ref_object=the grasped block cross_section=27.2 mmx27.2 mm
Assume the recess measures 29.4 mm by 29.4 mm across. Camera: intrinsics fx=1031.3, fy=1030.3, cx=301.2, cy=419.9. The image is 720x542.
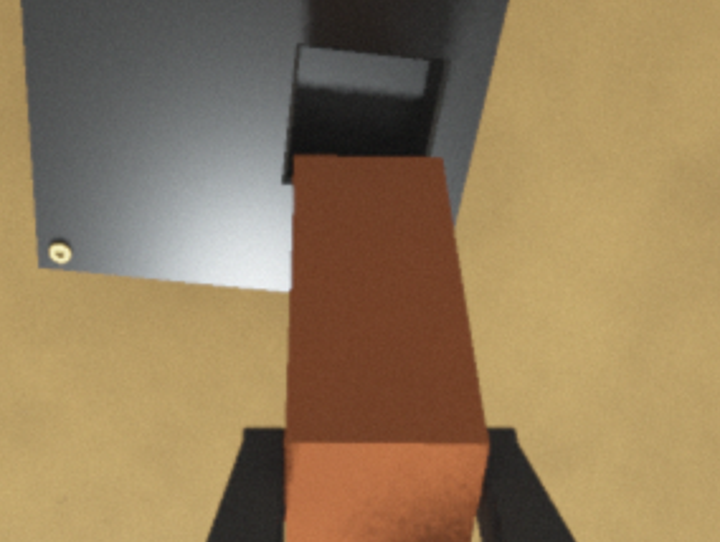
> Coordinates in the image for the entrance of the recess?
[362, 124]
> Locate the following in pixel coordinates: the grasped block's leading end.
[365, 219]
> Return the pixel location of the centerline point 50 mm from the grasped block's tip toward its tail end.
[375, 397]
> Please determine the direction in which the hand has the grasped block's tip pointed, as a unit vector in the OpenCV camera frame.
[0.01, -0.70, 0.71]
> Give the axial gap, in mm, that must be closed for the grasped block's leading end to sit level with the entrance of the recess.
30 mm
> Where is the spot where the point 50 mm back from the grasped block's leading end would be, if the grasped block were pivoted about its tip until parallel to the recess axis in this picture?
[379, 383]
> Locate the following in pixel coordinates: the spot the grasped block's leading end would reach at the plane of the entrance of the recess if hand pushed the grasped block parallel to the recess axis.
[358, 148]
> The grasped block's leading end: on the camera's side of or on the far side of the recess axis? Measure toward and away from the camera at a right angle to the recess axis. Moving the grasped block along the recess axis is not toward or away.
far side
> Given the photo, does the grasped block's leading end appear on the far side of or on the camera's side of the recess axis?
far side
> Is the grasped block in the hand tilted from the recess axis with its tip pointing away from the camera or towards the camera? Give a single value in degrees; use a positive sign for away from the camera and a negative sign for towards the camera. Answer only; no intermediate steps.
-3
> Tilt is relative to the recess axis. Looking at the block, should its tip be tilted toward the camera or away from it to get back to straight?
away
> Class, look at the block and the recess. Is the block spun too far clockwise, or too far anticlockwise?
anticlockwise
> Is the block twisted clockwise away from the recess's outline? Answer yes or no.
No
